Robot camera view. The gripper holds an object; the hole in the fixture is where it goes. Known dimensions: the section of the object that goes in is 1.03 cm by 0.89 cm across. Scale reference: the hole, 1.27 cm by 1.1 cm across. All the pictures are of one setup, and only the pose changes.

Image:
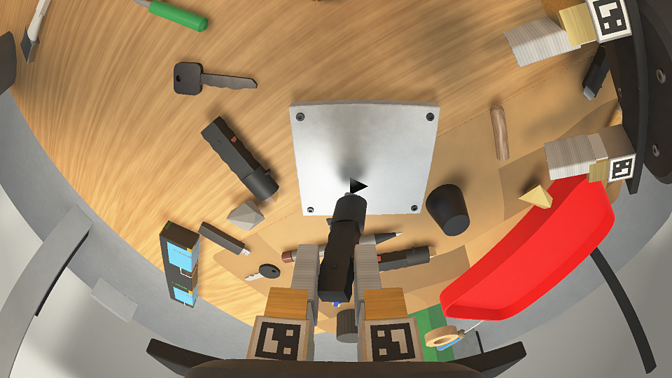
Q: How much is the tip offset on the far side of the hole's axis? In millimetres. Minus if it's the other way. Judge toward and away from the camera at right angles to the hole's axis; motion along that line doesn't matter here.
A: 1.1
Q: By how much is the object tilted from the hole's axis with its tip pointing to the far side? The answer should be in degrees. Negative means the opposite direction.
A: -1
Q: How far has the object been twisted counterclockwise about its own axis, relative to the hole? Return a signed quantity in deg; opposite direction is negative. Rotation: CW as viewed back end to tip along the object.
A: 14
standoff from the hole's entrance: 8.1 mm

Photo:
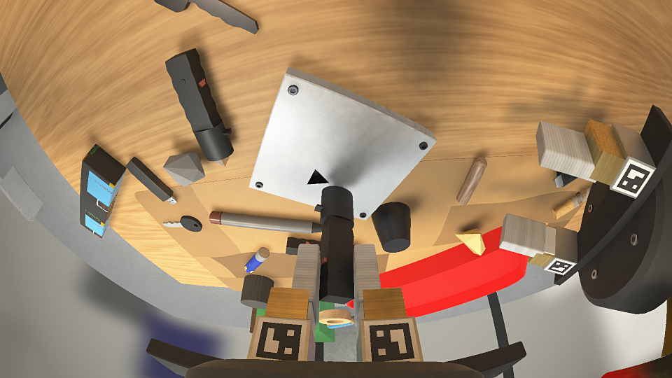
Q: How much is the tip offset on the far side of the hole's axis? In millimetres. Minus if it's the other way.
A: 3.7
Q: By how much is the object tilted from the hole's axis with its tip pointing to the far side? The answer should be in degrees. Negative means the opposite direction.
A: 0
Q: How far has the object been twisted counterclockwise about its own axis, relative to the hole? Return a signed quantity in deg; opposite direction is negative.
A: 0
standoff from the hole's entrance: 1.2 mm

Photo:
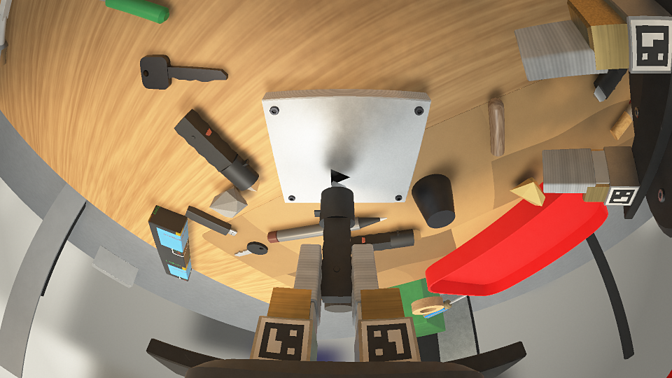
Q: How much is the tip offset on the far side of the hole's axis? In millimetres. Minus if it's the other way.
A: 0.0
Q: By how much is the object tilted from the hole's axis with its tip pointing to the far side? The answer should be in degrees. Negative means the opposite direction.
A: 0
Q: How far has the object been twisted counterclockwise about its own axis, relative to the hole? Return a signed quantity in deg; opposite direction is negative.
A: 0
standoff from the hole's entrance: 6.6 mm

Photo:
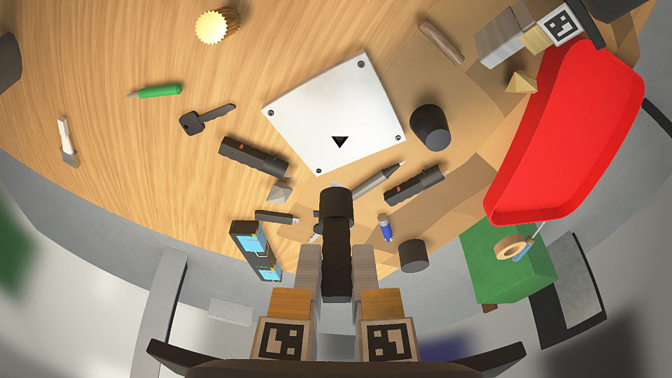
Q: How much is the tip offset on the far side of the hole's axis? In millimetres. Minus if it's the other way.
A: -5.5
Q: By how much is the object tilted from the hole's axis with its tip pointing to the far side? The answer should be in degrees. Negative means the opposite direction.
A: 0
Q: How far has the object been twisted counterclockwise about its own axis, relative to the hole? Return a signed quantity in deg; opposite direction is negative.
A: -29
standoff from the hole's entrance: 50.2 mm

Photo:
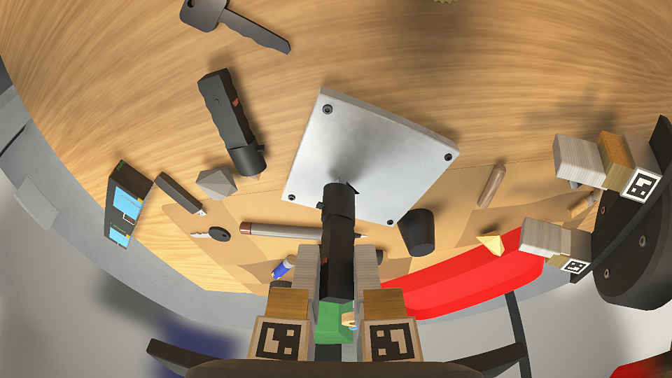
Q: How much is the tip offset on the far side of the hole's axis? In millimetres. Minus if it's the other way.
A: -8.3
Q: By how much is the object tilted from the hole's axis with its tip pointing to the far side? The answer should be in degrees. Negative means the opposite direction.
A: -4
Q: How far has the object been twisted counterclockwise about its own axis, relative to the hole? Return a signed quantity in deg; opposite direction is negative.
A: -5
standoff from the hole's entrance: 1.1 mm

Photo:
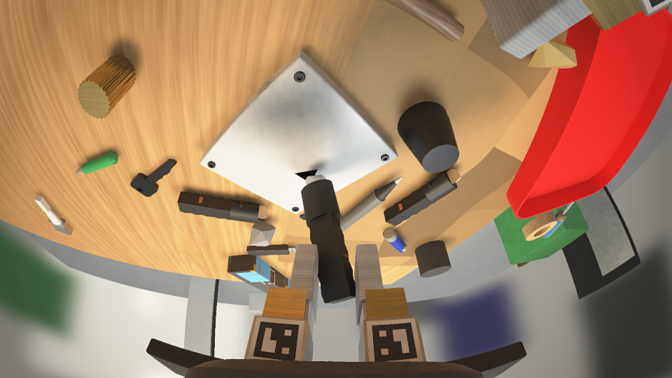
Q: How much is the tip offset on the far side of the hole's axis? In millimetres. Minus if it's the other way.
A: -2.5
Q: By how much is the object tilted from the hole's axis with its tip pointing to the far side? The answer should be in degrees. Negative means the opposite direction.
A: -3
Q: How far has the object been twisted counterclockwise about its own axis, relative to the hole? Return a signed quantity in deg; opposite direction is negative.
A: -14
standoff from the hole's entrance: 3.8 mm

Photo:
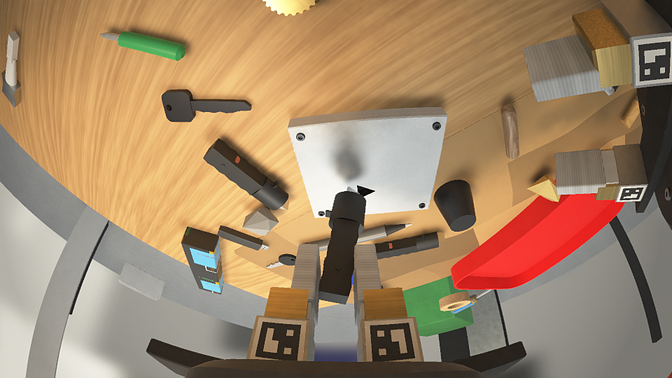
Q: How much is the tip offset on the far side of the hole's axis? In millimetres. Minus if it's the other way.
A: -7.8
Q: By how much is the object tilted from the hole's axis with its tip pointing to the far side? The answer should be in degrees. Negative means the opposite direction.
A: 6
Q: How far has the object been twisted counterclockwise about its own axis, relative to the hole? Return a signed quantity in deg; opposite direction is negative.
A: -13
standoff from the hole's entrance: 6.5 mm
